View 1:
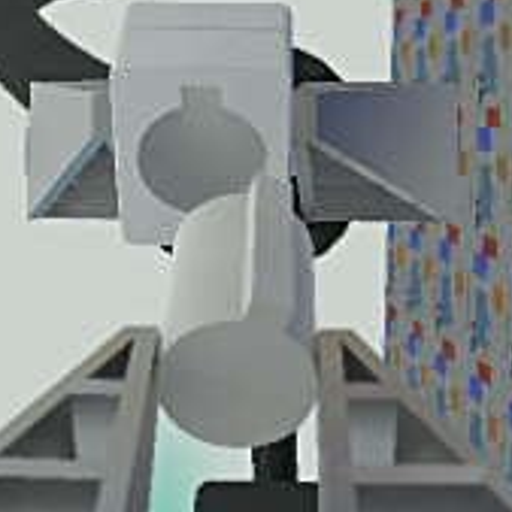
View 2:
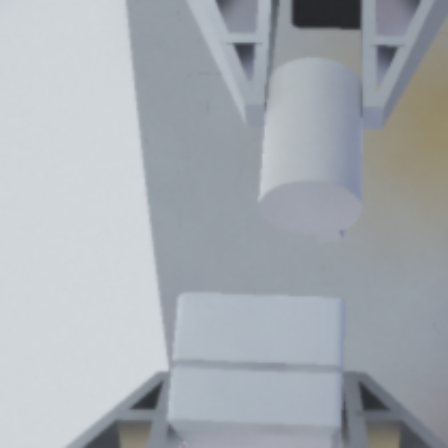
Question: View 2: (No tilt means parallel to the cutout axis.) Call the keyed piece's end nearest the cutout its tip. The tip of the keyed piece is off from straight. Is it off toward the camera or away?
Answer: toward

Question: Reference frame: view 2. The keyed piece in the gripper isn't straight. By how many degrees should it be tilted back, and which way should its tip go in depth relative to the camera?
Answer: 5.5°, tip away from the camera

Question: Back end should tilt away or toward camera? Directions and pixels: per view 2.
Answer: toward

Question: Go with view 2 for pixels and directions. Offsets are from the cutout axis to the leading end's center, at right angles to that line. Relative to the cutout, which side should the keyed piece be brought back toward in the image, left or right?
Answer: Left

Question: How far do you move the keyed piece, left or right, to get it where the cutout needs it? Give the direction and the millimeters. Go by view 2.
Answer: 7.4 mm left

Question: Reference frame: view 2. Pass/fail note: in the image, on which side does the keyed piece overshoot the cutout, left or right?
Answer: Right
